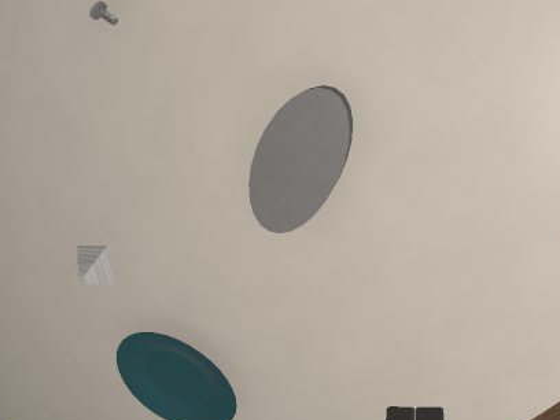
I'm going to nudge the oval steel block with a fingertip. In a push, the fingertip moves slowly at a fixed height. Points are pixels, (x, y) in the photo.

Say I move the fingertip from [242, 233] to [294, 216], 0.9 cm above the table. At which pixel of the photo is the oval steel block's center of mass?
[298, 161]

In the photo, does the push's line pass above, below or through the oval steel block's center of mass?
Below it

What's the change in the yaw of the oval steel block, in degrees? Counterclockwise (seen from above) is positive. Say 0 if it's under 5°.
22
